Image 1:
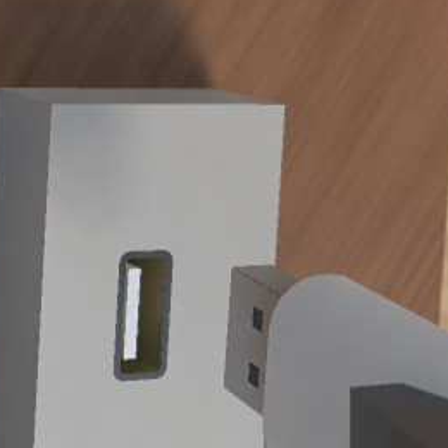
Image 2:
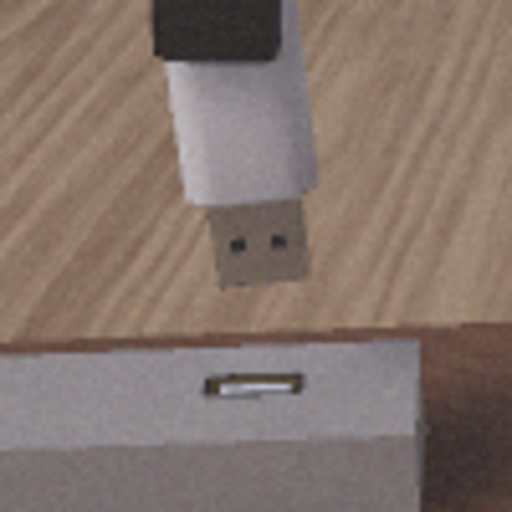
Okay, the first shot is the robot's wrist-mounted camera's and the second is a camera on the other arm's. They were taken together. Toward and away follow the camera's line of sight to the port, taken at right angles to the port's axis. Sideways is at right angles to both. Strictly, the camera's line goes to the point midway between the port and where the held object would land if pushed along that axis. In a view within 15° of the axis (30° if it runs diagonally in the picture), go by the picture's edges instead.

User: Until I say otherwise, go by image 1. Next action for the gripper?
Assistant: Tilt the held USB drive's tail end 4.2° up in the image, pivoting on its tip. Shift the held USB drive 3.8 mm down in the image. Then guide it straight in.
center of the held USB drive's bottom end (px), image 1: (247, 325)
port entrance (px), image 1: (143, 315)
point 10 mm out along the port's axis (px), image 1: (191, 341)
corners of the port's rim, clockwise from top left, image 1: (126, 258), (166, 257), (160, 371), (119, 374)
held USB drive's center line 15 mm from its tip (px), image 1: (332, 381)
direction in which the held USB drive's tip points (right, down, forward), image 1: [-0.31, -0.14, 0.94]
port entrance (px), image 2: (254, 384)
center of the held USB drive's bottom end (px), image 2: (265, 278)
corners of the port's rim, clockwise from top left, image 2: (211, 378), (300, 375), (297, 391), (207, 394)
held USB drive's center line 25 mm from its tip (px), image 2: (239, 96)
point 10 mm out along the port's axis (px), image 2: (247, 318)
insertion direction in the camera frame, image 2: [0.02, 0.90, 0.44]
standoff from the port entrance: 16.7 mm
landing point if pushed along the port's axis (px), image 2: (276, 391)
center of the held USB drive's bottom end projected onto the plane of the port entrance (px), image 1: (162, 284)
